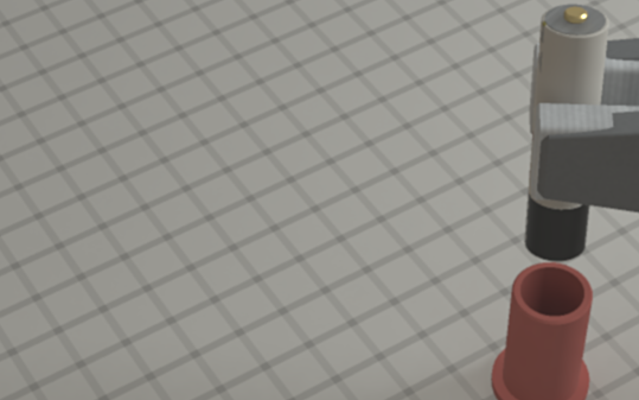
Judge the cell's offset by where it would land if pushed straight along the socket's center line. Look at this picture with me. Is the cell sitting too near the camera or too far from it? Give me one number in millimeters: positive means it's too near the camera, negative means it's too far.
-2.7 mm
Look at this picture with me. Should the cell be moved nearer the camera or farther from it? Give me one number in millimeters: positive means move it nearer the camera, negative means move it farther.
+2.7 mm
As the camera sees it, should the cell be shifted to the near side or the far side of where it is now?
the near side
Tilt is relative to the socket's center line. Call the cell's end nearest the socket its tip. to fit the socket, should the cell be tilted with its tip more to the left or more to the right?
left
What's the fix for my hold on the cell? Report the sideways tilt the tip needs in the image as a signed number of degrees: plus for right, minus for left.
-2.1°
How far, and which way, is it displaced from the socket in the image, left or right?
0.7 mm left
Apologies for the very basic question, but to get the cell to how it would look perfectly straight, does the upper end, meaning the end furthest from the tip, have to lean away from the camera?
No
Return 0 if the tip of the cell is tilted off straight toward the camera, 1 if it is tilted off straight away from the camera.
0
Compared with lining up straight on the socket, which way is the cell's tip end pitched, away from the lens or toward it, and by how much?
Toward the lens, 11.4°
